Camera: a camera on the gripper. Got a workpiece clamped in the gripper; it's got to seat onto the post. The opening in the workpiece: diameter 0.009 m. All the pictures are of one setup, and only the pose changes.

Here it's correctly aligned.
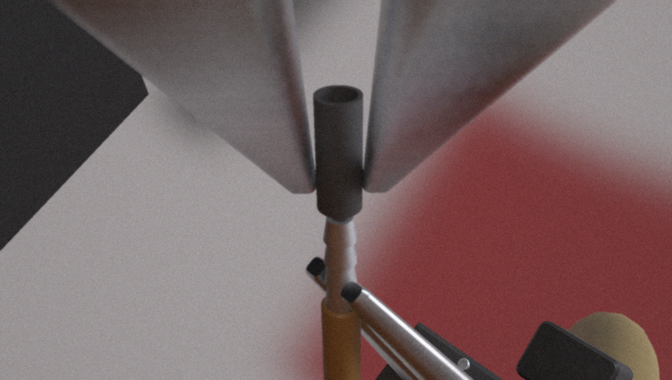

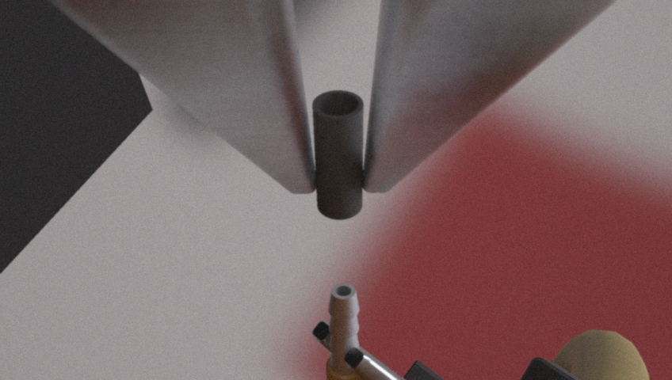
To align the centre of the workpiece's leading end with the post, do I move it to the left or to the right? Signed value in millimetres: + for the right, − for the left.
0.7
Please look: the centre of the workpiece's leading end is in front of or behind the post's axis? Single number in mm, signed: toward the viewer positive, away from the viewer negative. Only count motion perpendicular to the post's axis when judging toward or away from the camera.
3.0
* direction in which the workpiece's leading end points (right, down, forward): [0.02, 0.77, 0.64]
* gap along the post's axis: 29.9 mm

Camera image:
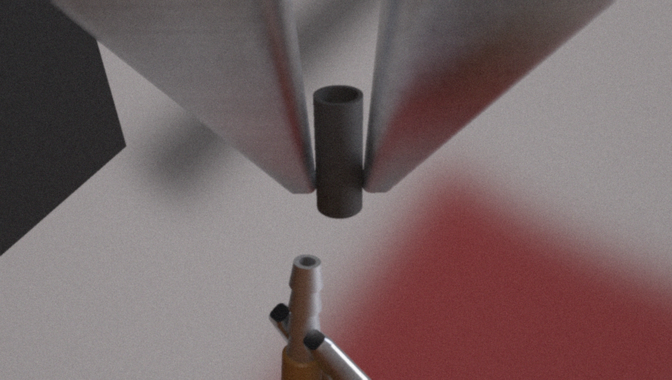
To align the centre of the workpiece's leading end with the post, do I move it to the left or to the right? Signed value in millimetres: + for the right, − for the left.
-7.1
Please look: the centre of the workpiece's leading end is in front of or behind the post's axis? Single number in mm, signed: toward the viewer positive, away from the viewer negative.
-5.8
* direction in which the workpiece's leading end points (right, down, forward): [0.02, 0.86, 0.52]
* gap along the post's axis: 12.7 mm

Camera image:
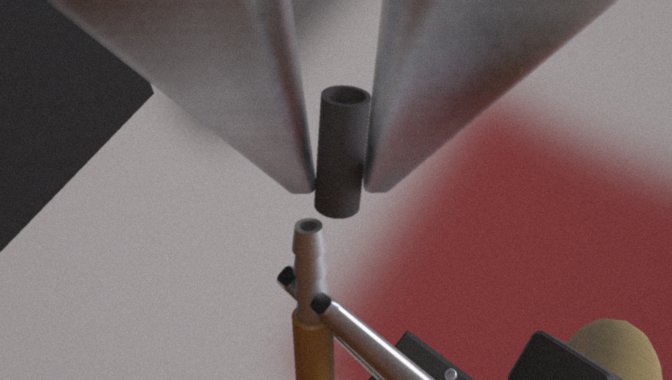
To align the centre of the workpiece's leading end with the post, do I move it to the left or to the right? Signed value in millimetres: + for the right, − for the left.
-6.9
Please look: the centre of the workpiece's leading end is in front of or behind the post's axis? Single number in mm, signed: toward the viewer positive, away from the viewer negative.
-5.9
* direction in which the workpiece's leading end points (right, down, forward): [-0.07, 0.85, 0.52]
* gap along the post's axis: 1.4 mm

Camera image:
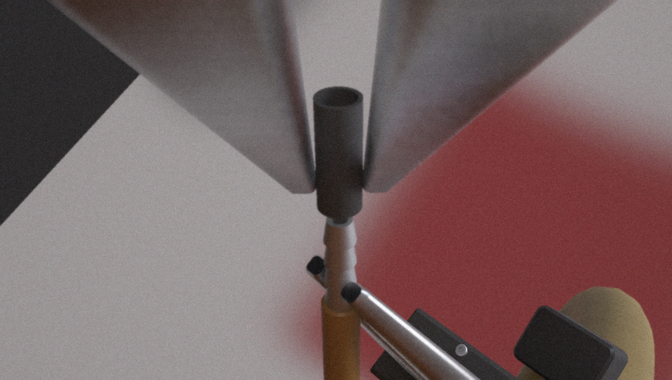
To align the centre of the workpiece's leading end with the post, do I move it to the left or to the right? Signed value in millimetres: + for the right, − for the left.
-0.1
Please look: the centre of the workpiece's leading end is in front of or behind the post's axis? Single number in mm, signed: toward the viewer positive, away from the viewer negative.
0.0
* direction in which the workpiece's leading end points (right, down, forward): [0.02, 0.83, 0.56]
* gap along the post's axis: 4.0 mm

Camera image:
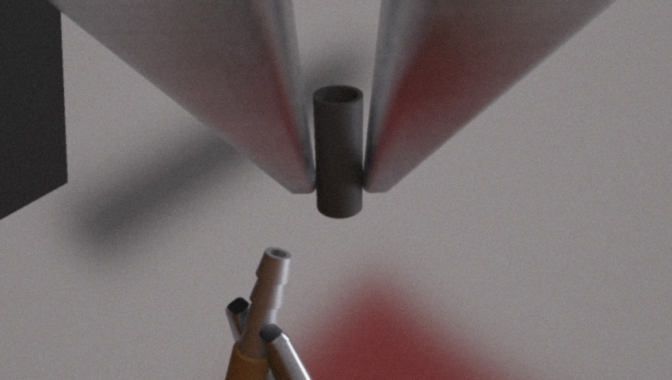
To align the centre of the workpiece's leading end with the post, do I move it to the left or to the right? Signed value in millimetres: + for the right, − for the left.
-11.7
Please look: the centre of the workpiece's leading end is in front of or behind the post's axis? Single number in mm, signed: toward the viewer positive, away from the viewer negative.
-1.8
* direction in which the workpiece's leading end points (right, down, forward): [0.02, 0.86, 0.52]
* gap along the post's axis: 15.2 mm

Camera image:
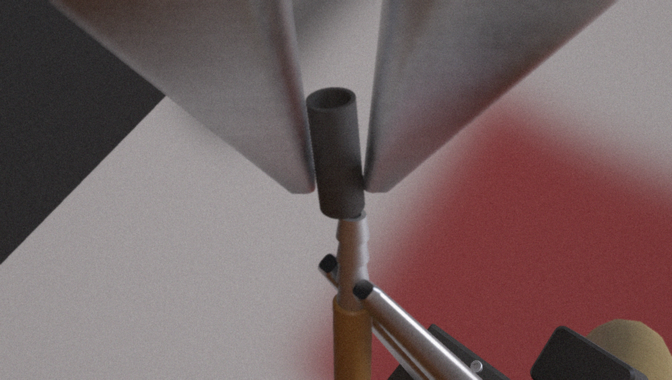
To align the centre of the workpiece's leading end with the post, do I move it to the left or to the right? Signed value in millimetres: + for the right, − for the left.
2.5
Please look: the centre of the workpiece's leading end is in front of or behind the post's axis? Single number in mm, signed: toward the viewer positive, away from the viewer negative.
0.0
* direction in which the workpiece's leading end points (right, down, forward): [0.10, 0.82, 0.57]
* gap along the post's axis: 2.4 mm

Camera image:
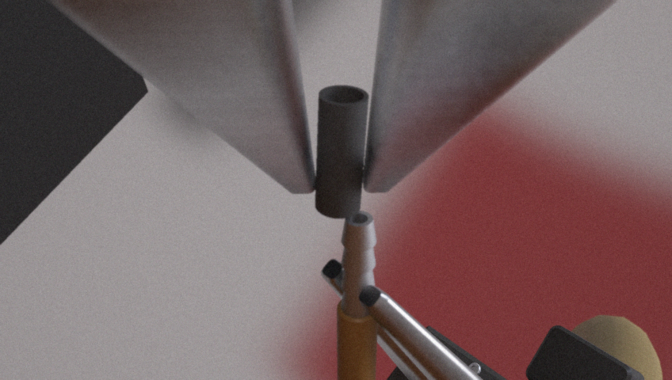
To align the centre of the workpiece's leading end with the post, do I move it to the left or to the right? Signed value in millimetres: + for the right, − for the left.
5.2
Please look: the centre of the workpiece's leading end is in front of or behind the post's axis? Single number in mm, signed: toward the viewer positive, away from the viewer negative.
-4.4
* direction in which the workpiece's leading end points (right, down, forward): [-0.04, 0.85, 0.52]
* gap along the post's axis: 0.4 mm
